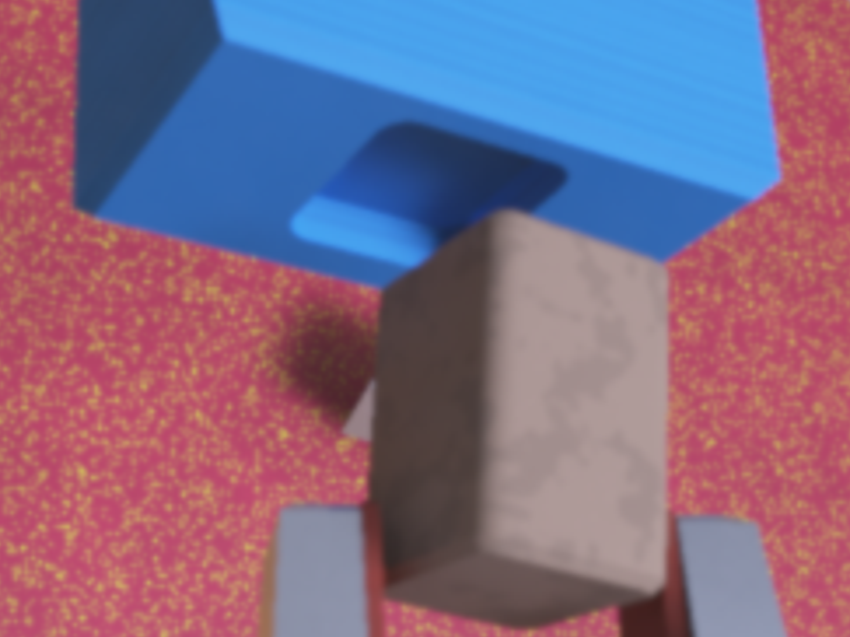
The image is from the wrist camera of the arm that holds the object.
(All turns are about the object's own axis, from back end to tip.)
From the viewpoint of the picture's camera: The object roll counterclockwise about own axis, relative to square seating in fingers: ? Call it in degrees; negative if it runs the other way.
-22

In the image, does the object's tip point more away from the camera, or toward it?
away

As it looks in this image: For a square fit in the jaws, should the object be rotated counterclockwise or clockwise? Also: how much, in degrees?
22 degrees counterclockwise
